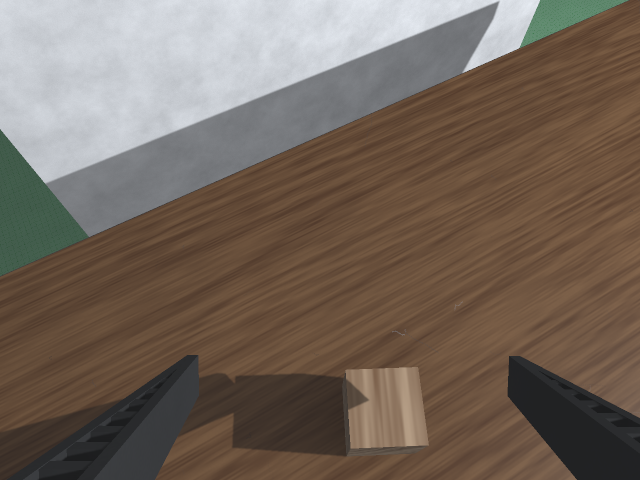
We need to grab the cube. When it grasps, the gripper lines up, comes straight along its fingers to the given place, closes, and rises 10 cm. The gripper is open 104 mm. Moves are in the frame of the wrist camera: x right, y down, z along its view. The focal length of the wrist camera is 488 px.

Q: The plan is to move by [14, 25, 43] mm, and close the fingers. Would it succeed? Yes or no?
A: Yes

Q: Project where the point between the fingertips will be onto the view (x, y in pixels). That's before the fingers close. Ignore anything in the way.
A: [379, 407]

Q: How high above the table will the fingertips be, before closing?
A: 12 mm

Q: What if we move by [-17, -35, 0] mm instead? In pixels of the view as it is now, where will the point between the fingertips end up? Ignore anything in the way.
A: [302, 271]

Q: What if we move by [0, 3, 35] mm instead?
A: [347, 358]

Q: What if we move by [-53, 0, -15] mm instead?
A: [183, 389]

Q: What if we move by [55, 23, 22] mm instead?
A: [493, 420]

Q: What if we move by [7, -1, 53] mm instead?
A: [361, 338]

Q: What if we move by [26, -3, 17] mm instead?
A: [421, 355]

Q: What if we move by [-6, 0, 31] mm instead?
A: [334, 354]
